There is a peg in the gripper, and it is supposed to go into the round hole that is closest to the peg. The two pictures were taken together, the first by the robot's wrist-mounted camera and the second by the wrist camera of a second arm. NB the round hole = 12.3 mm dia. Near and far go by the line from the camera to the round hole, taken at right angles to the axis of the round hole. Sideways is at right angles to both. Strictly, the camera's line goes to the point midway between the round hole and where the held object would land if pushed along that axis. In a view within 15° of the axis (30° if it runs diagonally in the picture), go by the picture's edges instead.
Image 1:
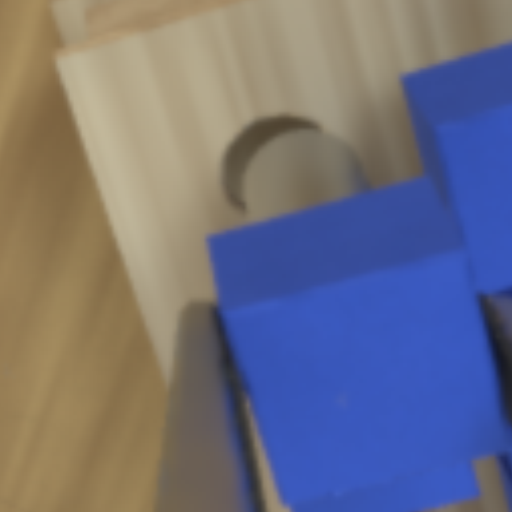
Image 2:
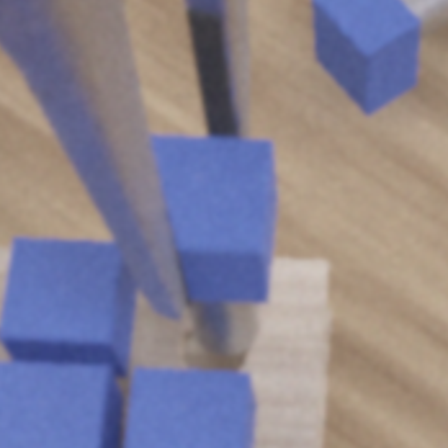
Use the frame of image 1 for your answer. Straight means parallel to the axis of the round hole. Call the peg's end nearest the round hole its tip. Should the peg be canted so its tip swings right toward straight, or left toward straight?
Left

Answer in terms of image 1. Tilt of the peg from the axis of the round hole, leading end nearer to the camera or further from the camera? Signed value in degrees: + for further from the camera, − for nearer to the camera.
1

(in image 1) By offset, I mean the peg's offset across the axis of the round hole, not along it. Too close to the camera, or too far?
Too close.

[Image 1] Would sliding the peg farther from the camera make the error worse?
No
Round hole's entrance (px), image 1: (281, 170)
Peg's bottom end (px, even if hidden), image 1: (302, 180)
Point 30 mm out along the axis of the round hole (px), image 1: (334, 308)
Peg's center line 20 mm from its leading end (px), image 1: (334, 275)
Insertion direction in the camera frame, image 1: [0.01, -0.41, 0.91]
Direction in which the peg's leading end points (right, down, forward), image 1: [0.05, -0.41, 0.91]
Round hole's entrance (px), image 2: (214, 348)
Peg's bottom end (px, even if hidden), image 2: (227, 327)
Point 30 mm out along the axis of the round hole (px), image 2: (190, 262)
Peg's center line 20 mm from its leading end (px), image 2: (214, 262)
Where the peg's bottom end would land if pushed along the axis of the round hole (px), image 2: (234, 356)
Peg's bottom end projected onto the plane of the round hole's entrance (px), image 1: (284, 136)

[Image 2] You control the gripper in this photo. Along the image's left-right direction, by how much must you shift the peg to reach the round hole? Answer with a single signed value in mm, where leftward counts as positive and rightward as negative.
+3.2 mm
